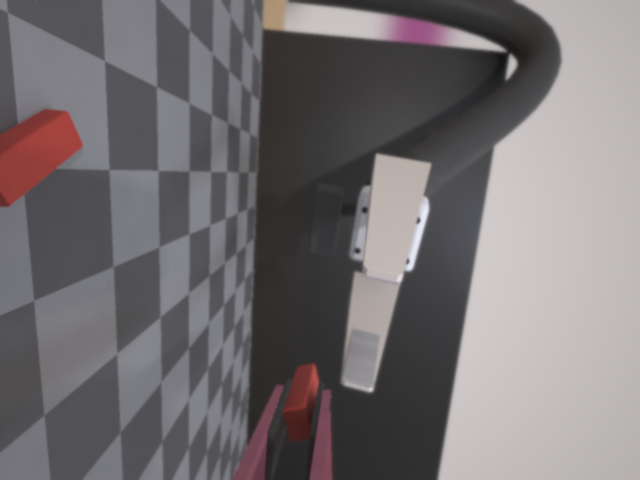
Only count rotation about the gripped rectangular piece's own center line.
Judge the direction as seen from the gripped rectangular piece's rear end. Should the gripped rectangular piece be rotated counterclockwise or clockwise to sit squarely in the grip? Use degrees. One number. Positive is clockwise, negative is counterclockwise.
17
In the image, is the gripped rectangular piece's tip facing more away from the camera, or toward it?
away
